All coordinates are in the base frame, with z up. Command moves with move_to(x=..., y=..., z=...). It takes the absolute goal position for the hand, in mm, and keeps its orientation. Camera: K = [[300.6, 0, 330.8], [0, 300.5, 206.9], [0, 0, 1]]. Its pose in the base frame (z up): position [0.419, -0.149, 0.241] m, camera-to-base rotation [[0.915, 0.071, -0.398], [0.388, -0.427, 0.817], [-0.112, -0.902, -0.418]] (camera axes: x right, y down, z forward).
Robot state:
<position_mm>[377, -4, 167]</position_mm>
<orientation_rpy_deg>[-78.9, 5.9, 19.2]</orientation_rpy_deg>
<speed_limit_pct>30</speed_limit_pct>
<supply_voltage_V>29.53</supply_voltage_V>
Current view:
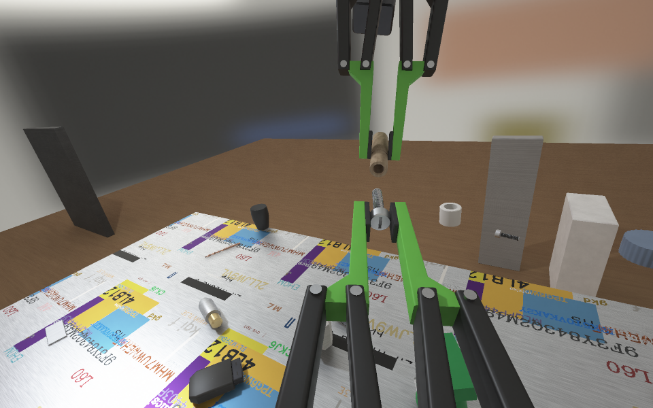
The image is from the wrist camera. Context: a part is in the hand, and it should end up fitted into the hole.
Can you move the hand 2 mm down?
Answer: move_to(x=377, y=-4, z=165)
